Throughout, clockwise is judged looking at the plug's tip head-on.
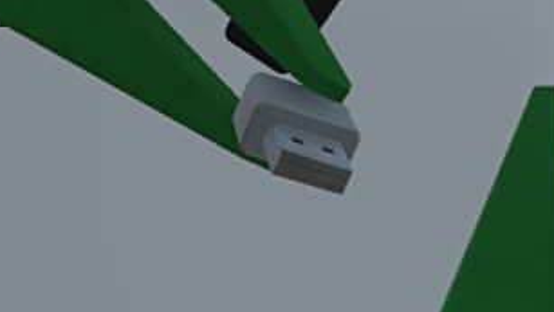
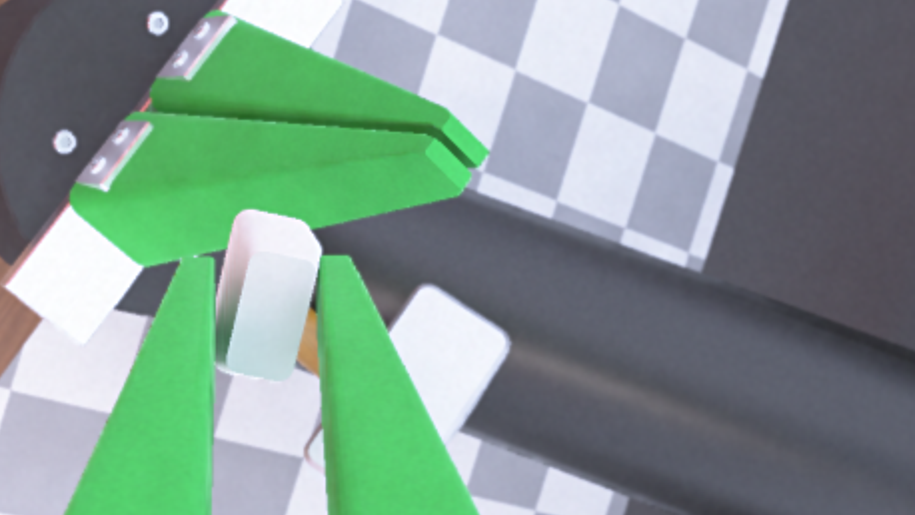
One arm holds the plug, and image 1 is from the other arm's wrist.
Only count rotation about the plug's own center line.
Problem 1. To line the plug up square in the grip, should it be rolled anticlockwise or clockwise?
Clockwise
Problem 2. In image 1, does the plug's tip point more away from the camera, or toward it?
Toward
